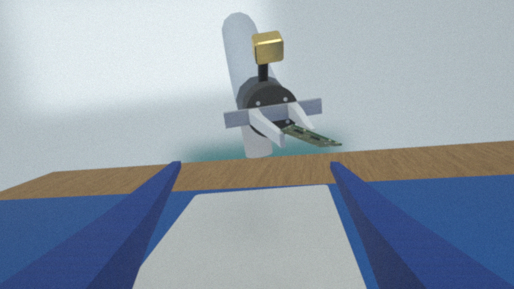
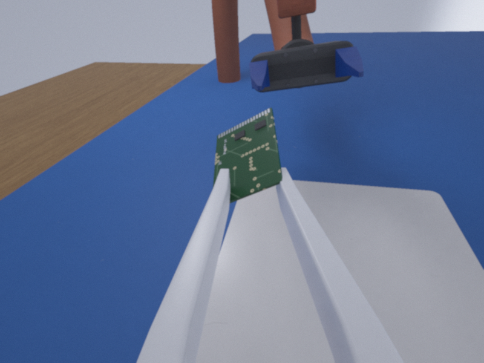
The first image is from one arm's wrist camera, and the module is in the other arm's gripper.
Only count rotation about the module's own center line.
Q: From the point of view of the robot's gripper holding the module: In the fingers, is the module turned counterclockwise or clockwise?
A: counterclockwise
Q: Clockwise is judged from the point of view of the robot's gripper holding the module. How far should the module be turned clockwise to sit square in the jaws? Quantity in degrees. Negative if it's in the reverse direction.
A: 31
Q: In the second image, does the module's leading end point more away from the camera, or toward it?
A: away
